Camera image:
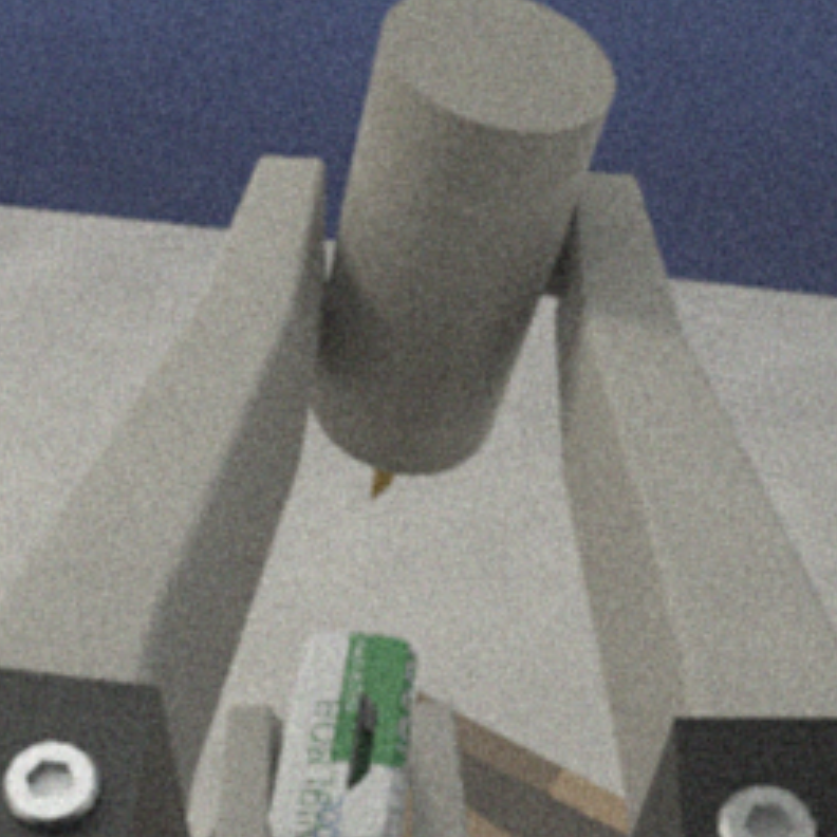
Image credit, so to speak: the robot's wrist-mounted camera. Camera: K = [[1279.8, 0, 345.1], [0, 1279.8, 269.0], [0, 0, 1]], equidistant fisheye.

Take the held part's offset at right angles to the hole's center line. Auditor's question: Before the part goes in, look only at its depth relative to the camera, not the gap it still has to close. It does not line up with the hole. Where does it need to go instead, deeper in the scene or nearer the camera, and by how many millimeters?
Nearer the camera, 0.9 mm

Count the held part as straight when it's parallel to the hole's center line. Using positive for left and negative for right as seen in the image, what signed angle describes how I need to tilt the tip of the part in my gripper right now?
-10°

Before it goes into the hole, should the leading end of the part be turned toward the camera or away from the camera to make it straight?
toward

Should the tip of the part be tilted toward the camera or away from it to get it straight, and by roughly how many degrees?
Toward the camera, 4°

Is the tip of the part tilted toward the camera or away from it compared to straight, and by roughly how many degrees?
Away from the camera, 4°

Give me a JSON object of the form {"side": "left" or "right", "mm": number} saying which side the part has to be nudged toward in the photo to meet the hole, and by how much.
{"side": "left", "mm": 2.1}

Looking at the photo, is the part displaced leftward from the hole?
No
